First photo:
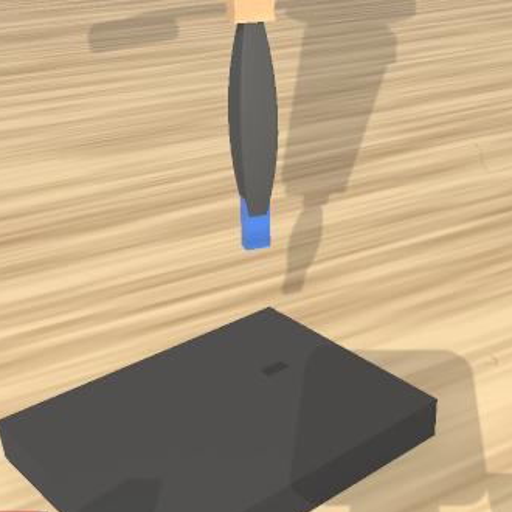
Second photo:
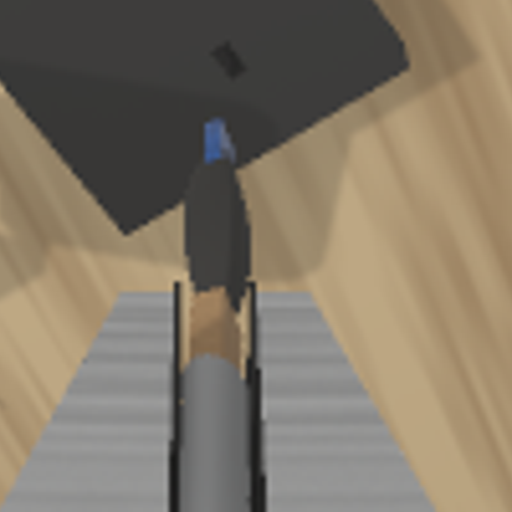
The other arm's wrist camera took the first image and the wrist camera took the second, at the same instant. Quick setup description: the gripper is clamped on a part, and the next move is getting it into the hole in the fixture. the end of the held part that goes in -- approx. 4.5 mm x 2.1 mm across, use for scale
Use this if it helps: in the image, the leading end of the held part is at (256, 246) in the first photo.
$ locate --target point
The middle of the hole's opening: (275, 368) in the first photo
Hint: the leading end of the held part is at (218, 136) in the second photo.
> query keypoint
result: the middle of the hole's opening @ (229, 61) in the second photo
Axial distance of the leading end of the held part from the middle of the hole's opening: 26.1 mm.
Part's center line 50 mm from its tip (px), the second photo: (215, 398)
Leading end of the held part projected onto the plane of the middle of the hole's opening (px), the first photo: (263, 374)
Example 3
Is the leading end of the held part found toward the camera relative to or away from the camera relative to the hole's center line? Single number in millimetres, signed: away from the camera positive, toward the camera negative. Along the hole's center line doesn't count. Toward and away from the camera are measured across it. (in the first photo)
-2
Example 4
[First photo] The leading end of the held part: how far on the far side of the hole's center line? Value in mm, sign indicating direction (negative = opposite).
-2
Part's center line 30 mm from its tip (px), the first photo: (251, 66)
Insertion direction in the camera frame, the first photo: [0.00, 0.84, 0.54]
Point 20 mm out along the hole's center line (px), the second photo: (231, 129)
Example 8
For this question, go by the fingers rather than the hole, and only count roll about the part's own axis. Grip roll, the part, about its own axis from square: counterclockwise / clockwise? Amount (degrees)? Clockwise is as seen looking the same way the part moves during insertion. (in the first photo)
Can't tell exactly from this view: somewhere between 14 deg counterclockwise and 42 deg counterclockwise. A closer look or another angle would help.
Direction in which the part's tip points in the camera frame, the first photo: [-0.03, 0.84, 0.55]
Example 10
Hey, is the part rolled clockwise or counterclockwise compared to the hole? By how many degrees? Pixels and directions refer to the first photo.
Can't tell exactly from this view: somewhere between 29 deg clockwise and 1 deg clockwise. I'd look again from closer, or from another side.
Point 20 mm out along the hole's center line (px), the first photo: (270, 273)
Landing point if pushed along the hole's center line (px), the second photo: (217, 45)
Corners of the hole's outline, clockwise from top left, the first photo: (260, 370), (280, 360), (289, 366), (269, 376)
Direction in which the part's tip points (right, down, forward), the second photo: [0.01, -0.45, 0.89]
